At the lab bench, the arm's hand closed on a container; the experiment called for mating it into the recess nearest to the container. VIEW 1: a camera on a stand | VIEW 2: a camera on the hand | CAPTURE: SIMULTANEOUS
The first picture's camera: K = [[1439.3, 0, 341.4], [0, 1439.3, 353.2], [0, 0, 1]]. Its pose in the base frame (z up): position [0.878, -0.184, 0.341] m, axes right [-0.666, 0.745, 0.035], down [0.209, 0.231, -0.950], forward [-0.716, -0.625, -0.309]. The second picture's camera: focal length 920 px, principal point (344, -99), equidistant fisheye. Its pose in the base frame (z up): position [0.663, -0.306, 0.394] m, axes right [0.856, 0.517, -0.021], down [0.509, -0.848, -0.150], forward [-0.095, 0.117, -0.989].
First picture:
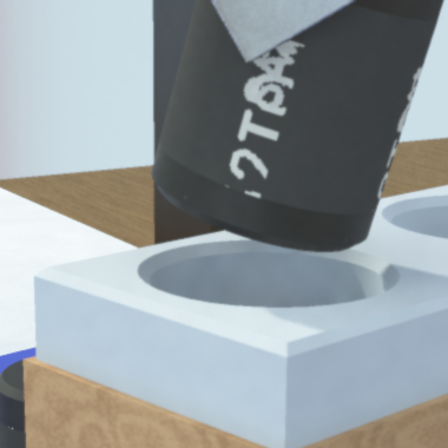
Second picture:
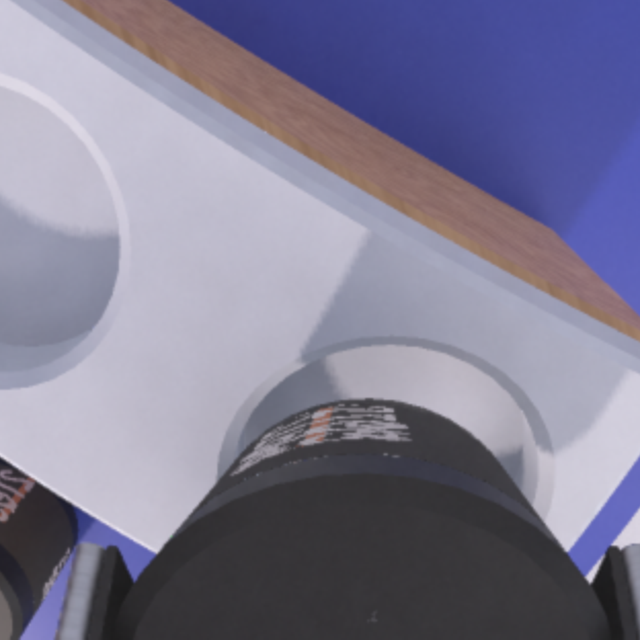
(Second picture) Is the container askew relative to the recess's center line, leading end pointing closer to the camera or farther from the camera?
farther
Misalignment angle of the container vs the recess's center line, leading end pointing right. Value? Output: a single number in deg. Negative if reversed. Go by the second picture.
0
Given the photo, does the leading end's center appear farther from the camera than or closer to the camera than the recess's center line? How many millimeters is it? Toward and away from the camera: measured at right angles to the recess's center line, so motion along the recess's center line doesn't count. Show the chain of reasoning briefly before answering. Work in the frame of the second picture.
The second picture: leading end at (366, 540), recess at (386, 488)
The first picture: leading end at (257, 212), recess at (269, 270)
Let g be the gap along the axis, d the offset away from the second picture's camera, and s the offset to the right in the second picture
s ≈ -2.9 mm
In the second picture it looks 7.1 mm out along the axis: 0.47 g + 0.88 d + 0.02 s = 7.1
In the first picture it looks 10.4 mm out along the axis: 0.97 g + 0.05 d - 0.25 s = 10.4
Solving: g = 9.8 mm, d = 2.9 mm
Answer: farther, 2.9 mm
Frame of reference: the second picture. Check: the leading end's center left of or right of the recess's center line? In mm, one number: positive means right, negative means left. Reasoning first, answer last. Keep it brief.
Leading end at (366, 540), recess at (386, 488)
Gap along the axis ≈ 9.9 mm
Pushed straight in, it lands at (366, 505)
Its miss has a component of 20.9 px left
Scale that way ≈ 7.28 px/mm
Offset = 20.9 / 7.28 = 2.9 mm
Answer: -2.9
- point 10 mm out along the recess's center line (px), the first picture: (270, 216)
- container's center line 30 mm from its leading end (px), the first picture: (305, 50)
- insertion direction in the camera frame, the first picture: [-0.03, 0.95, 0.31]
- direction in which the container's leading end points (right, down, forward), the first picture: [-0.29, 0.90, 0.33]
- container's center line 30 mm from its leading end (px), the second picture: (363, 617)
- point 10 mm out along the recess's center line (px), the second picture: (388, 522)
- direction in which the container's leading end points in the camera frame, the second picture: [0.03, 0.40, 0.91]
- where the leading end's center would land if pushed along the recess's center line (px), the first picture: (257, 265)
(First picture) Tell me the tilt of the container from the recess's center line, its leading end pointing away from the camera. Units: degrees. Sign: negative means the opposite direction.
3
